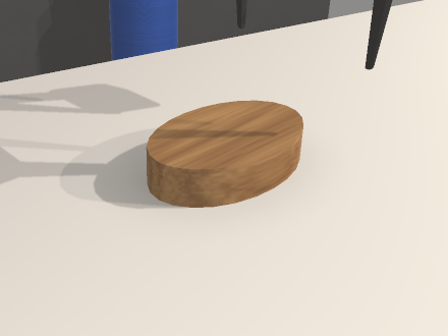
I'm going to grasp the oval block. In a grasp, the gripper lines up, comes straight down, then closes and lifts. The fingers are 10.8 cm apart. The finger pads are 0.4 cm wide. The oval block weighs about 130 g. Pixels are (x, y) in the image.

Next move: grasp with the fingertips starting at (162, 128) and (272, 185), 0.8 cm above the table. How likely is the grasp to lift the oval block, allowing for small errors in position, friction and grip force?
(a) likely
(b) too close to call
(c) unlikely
a
